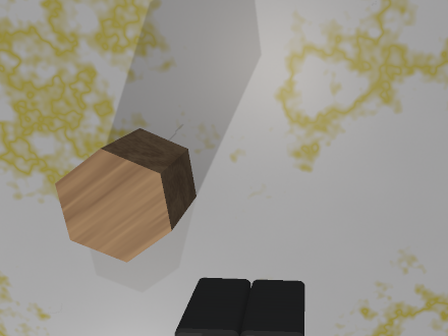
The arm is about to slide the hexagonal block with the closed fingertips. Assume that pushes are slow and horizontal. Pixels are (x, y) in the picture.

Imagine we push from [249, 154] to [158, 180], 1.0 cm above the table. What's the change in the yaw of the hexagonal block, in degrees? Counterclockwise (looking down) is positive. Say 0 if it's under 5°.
0
